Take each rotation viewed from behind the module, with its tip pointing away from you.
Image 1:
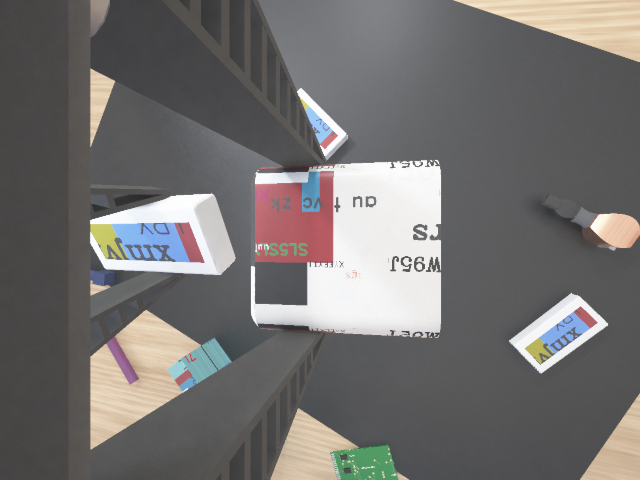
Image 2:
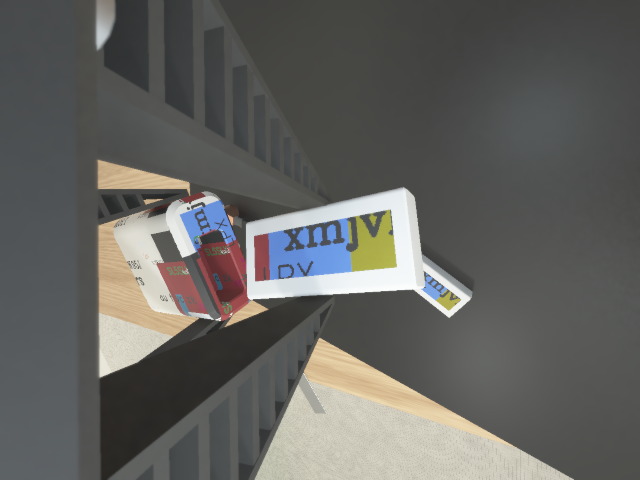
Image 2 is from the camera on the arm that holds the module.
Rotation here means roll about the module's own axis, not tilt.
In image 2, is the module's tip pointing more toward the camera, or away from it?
Away
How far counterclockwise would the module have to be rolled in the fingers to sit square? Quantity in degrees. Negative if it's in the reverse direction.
7
